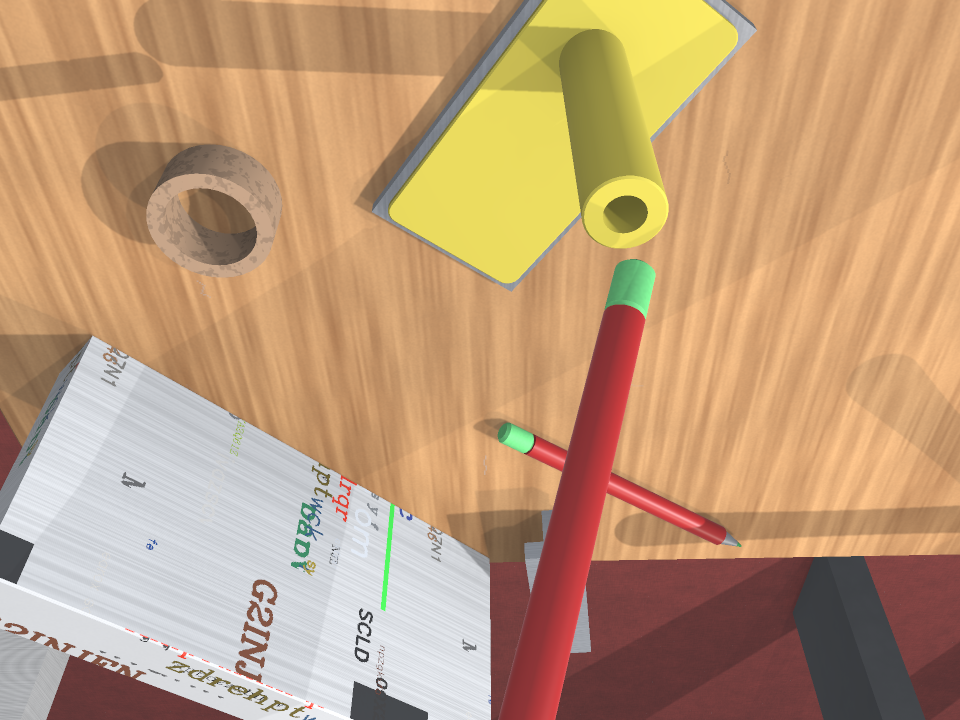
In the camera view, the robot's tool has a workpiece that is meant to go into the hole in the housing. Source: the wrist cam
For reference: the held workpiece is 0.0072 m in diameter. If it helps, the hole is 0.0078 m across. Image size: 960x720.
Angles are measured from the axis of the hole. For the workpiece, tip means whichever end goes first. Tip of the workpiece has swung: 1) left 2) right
2
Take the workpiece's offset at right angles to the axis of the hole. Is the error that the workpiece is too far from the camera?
Yes
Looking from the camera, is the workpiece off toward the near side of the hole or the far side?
Far side
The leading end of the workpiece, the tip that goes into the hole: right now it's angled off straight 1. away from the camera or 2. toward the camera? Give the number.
2
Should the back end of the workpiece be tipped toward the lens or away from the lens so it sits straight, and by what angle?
Toward the lens, 9.6°
